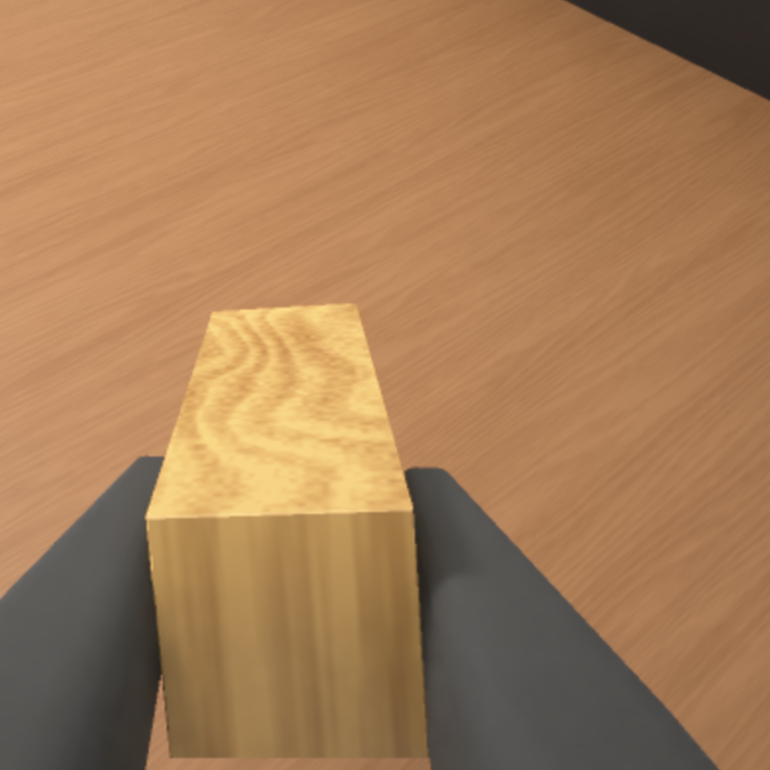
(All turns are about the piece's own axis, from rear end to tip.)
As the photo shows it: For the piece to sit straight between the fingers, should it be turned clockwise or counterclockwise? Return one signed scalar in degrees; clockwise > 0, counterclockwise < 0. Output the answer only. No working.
5

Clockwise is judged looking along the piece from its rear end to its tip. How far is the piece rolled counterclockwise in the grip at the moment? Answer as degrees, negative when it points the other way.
5

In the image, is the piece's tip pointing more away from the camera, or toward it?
away

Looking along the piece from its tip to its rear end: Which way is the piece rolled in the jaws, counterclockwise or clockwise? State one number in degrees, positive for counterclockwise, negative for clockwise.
-5
